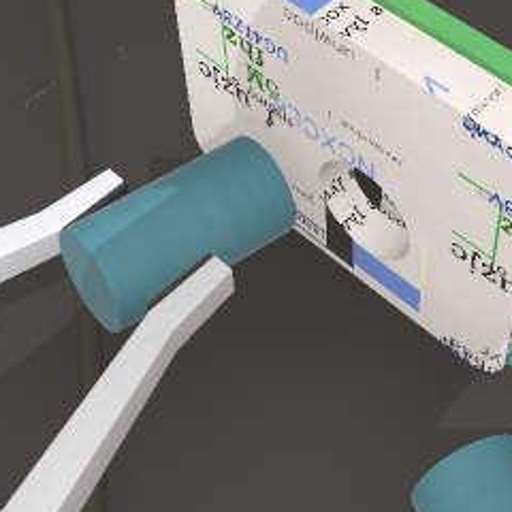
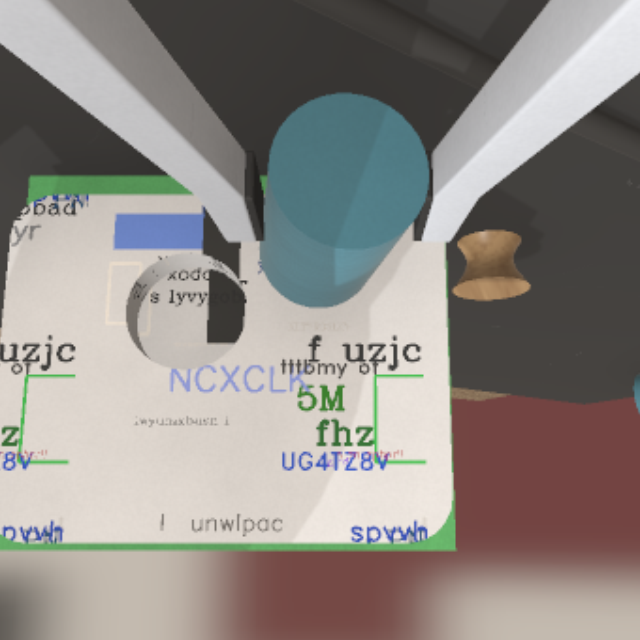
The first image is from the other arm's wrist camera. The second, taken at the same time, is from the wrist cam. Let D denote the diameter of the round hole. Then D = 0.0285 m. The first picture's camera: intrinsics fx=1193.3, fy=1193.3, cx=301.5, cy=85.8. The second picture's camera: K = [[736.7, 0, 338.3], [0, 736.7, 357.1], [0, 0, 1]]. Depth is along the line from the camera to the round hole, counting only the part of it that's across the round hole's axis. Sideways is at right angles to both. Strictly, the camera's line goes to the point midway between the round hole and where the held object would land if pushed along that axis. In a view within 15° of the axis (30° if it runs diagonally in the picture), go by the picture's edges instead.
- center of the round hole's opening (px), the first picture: (363, 210)
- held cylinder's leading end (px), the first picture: (262, 184)
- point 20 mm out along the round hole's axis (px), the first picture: (304, 263)
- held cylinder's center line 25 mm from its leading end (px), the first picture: (180, 230)
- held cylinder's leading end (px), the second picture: (317, 251)
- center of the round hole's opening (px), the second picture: (186, 310)
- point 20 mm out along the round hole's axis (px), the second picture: (167, 284)
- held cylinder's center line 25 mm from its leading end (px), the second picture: (330, 218)
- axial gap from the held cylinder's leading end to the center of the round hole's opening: 3 mm
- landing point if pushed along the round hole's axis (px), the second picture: (317, 256)
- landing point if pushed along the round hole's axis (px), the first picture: (272, 176)
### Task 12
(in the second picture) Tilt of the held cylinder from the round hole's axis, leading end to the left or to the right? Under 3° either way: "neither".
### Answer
left
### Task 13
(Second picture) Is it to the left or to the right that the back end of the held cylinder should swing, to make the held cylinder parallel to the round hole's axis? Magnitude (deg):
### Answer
6° left
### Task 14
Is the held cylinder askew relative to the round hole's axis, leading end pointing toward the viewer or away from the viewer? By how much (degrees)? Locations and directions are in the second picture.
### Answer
7° away
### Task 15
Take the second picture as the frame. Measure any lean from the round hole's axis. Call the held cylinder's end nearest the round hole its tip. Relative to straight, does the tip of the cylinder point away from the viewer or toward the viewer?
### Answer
away
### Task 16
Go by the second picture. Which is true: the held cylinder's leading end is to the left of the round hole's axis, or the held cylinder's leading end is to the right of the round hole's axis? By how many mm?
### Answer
34 mm right
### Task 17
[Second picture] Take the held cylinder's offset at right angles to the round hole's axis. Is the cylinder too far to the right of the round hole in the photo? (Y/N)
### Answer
Y
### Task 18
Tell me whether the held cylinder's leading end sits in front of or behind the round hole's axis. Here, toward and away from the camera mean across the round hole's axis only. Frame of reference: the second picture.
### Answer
behind
